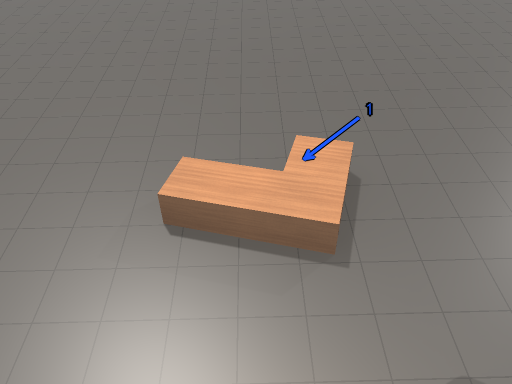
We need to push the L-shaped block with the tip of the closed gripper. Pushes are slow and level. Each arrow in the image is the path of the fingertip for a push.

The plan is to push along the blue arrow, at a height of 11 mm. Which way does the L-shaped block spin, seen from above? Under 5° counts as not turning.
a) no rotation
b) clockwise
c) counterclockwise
a
